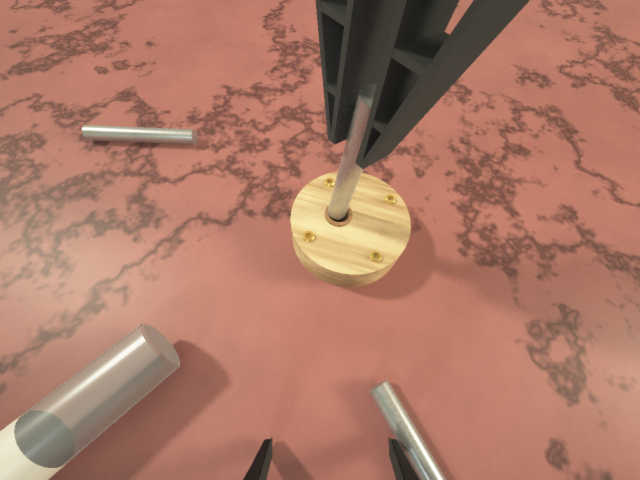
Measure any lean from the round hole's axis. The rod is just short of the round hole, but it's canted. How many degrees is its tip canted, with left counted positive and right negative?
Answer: +5°
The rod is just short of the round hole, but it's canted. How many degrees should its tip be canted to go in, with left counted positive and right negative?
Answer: -5°
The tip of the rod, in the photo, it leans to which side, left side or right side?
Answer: left
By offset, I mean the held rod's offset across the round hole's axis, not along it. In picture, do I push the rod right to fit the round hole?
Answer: Yes
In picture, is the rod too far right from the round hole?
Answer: No
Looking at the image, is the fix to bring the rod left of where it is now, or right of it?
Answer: The fix is to bring it right.
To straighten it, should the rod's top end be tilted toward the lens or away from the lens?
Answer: Away from the lens, 4 degrees.
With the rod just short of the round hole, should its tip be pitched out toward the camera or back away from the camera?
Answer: Out toward the camera
